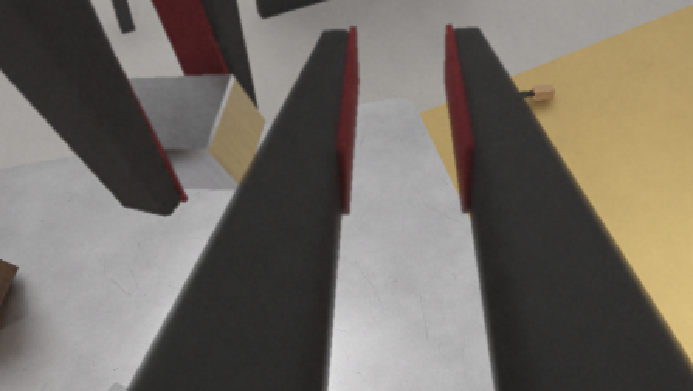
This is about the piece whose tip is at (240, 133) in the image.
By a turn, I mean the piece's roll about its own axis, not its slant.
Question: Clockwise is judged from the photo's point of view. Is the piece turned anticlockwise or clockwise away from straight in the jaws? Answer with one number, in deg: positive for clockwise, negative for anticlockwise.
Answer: -17.9
